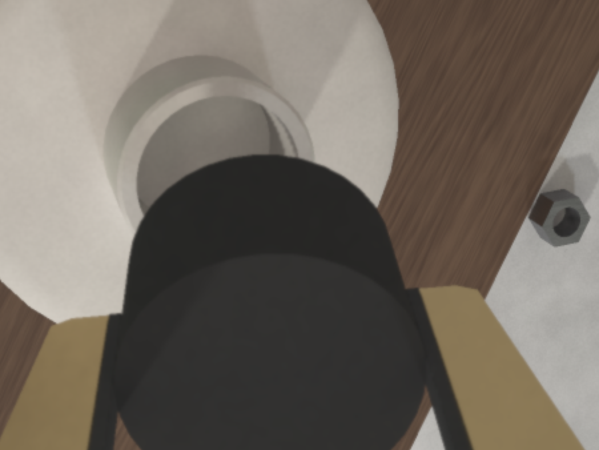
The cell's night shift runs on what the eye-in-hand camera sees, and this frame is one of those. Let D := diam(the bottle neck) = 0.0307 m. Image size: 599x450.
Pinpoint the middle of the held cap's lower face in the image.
(261, 268)
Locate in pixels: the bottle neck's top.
(219, 177)
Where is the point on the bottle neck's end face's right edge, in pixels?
(312, 168)
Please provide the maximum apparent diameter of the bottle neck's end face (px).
198 px
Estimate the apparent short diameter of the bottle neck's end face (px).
180 px
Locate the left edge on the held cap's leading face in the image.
(128, 265)
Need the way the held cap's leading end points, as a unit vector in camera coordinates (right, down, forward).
[-0.04, -0.38, 0.92]
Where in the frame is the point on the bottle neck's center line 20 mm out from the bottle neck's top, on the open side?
(258, 228)
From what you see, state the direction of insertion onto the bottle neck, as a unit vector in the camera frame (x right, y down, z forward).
[-0.27, -0.18, 0.95]
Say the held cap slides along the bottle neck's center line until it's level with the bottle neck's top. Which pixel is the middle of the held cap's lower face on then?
(228, 220)
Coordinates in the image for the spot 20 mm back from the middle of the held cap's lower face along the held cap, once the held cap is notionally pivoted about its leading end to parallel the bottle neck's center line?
(311, 342)
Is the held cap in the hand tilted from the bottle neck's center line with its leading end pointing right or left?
Right
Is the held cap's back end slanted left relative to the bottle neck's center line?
Yes
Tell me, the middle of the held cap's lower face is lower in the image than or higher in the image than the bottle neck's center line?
Lower
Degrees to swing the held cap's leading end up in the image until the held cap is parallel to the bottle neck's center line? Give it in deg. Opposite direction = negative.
-12
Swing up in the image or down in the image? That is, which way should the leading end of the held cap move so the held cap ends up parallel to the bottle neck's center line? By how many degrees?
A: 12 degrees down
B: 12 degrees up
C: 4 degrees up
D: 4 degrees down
A
